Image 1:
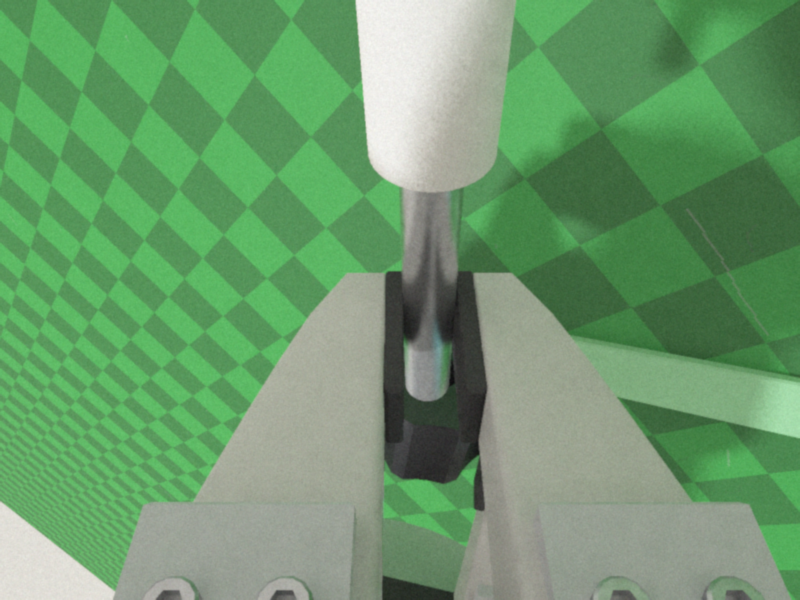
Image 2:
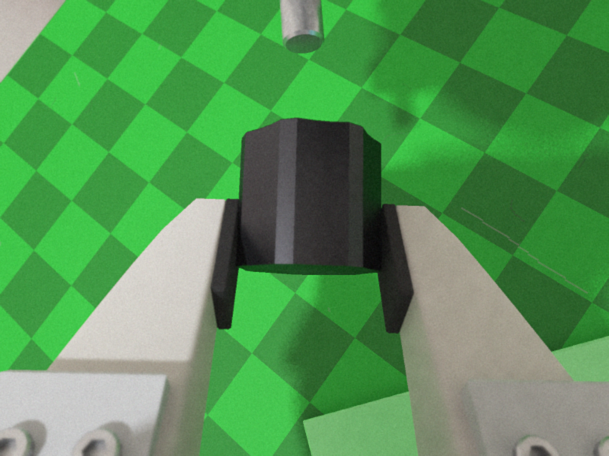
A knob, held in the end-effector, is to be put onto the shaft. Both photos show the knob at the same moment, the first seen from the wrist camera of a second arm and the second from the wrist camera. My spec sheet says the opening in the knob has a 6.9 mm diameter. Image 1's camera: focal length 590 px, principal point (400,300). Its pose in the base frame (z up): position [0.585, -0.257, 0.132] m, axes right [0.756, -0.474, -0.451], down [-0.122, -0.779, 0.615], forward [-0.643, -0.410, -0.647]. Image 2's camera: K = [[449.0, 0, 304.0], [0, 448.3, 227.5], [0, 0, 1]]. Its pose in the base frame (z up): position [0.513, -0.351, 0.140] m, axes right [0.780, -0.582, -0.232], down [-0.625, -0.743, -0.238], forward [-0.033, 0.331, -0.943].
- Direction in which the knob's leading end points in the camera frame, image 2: [0.03, -0.99, 0.17]
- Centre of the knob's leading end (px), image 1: (440,371)
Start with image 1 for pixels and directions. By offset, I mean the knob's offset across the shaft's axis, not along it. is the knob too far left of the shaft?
no
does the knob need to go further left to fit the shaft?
yes
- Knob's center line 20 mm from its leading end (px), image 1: (427,424)
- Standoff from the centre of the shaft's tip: 13.0 mm
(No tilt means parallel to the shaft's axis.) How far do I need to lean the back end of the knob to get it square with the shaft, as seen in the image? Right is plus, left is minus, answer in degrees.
6°
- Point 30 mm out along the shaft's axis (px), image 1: (425,463)
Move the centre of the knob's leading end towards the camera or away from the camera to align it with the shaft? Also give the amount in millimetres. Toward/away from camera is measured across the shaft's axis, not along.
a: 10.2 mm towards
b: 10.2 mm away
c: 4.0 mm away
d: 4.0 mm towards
a
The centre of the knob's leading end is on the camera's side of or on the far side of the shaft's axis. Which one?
Far side
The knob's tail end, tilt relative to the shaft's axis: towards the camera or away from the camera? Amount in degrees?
Towards, 1°
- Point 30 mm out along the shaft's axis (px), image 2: (317,233)
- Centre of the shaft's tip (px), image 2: (303,44)
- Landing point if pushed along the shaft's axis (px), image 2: (305,75)
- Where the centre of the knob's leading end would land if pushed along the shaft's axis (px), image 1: (442,329)
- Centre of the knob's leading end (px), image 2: (310,144)
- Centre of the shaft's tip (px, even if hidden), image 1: (427,383)
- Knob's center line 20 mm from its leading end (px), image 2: (308,257)
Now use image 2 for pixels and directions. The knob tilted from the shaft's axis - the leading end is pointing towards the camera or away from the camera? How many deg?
Away, 3°
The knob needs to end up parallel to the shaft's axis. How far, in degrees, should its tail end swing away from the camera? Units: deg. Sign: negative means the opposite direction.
3
